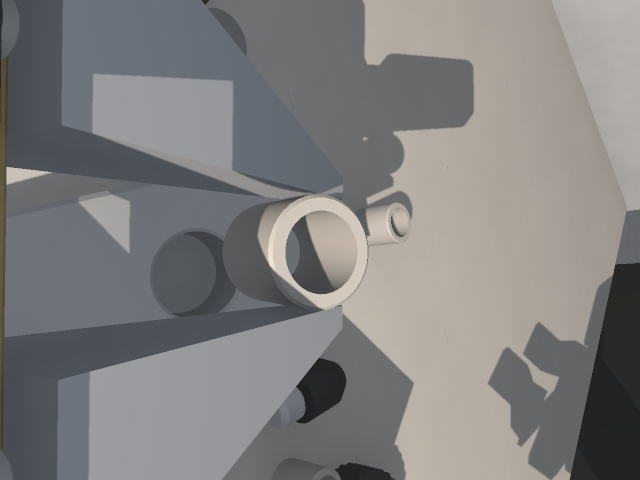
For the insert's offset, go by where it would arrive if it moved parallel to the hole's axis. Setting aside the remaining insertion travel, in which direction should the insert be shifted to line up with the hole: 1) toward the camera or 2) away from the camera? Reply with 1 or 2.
1
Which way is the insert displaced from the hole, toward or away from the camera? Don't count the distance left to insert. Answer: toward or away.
away
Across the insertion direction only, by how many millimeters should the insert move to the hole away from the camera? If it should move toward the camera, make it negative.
-0.7 mm
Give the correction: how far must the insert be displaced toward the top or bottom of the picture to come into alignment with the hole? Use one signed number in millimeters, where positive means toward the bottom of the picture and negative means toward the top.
+6.7 mm
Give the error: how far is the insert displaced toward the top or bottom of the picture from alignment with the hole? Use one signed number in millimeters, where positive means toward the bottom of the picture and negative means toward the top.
-6.7 mm
